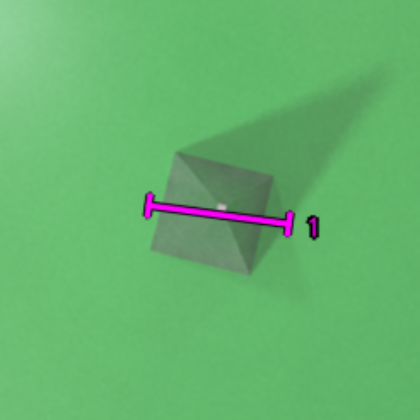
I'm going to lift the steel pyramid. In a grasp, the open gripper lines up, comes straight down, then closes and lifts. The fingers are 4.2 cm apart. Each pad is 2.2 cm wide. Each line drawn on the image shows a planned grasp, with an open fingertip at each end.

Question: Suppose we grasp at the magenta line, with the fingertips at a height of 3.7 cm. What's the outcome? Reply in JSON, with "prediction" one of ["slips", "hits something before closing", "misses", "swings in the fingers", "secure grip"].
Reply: {"prediction": "secure grip"}
